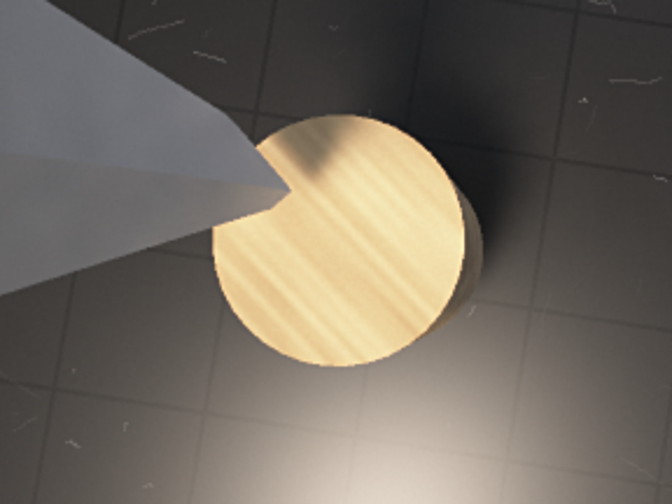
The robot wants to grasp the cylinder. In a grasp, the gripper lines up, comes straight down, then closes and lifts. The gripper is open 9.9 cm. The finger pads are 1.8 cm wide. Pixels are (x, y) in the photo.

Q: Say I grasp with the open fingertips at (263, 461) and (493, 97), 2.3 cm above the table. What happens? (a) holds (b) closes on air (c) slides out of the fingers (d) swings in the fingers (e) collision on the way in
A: a
